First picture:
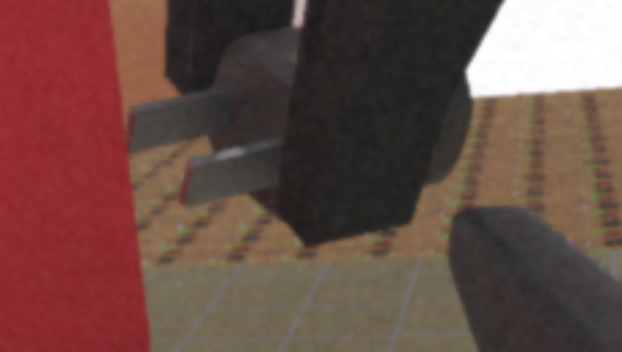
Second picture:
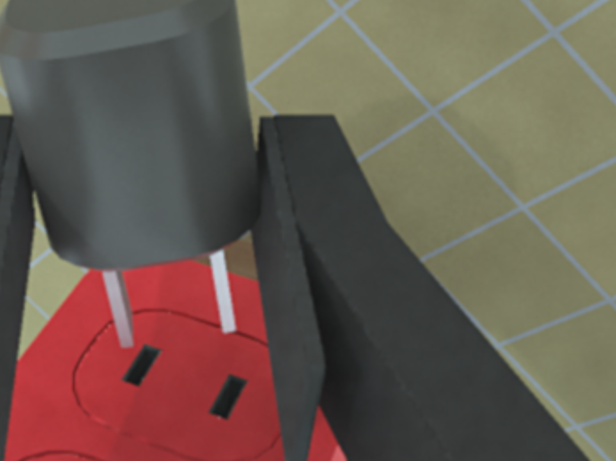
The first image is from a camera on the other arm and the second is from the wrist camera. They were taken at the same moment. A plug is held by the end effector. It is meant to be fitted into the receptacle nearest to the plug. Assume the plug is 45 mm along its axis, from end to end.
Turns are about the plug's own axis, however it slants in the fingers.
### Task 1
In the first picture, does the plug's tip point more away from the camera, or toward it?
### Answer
Toward
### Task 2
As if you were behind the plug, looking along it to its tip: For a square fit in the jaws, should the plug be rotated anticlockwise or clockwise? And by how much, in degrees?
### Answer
Clockwise, 1 deg
